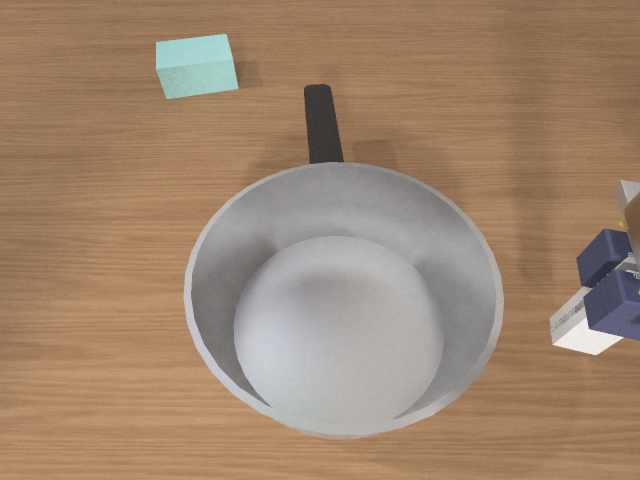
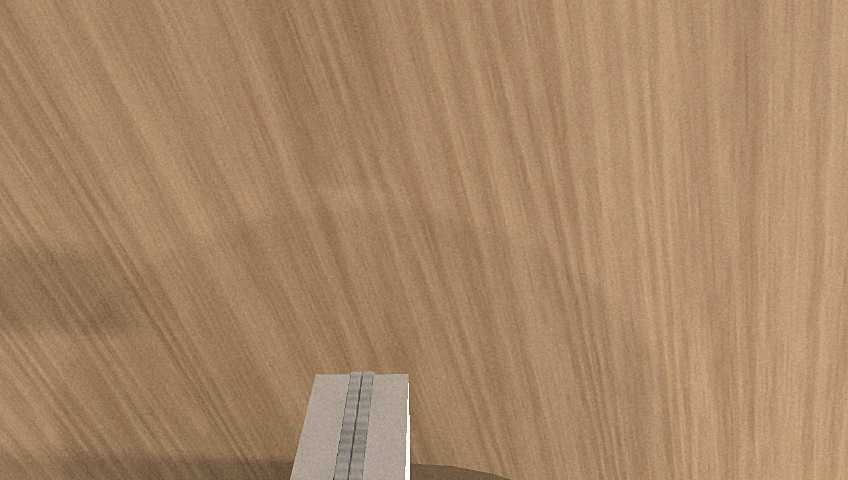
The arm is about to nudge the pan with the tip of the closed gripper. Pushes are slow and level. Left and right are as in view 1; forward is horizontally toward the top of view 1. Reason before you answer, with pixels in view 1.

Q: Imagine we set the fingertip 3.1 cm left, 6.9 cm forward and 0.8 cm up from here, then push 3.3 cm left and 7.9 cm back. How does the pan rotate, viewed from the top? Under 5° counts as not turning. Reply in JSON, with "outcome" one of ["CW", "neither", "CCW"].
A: Center of mass: [338, 293]
Path: [481, 226] to [457, 350]
Looking along the push, its line passes 6.9 cm left of the center of mass.
Pushing on the left turns it clockwise.
Answer: {"outcome": "CW"}
